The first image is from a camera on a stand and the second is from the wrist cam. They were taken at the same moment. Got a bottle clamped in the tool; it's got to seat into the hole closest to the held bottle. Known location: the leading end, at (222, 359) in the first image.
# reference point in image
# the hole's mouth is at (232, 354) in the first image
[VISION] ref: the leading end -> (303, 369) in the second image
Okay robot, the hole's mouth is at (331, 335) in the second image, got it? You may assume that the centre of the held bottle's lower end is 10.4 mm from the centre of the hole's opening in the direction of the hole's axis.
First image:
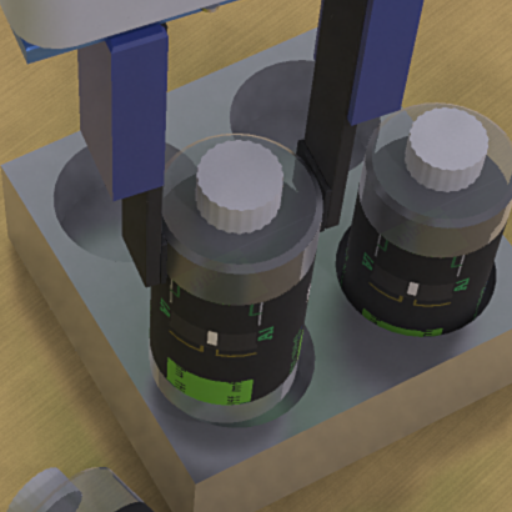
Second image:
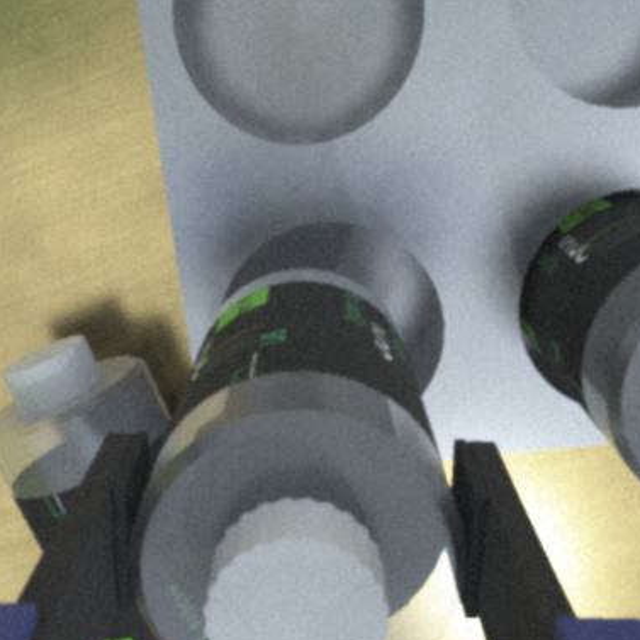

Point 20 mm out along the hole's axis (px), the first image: (235, 325)
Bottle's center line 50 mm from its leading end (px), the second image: (301, 448)
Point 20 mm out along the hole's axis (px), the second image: (332, 359)
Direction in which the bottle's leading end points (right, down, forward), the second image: [0.02, -0.34, 0.94]
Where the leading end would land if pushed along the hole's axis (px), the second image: (303, 356)
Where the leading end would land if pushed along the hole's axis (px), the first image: (221, 374)
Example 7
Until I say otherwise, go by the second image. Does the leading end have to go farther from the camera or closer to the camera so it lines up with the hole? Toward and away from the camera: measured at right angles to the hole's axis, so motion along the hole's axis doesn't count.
Closer
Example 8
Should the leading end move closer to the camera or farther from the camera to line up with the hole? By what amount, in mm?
Closer, 5 mm
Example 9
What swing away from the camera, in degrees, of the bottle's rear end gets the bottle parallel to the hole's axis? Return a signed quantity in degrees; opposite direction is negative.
0
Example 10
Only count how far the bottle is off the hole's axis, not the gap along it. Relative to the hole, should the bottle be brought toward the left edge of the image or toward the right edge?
It should be brought toward the right edge.
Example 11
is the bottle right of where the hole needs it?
no
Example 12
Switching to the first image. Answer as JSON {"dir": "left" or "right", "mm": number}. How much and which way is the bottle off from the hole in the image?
{"dir": "left", "mm": 3}
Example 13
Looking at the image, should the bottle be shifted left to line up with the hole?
No
